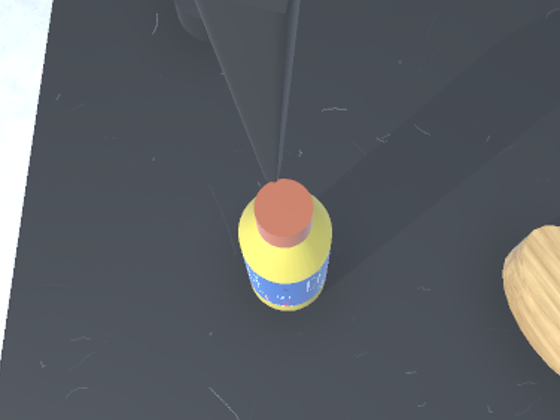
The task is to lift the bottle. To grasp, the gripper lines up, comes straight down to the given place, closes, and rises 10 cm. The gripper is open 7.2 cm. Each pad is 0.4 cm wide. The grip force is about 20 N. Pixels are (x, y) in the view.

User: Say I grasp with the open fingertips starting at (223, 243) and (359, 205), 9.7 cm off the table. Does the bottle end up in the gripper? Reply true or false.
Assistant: true
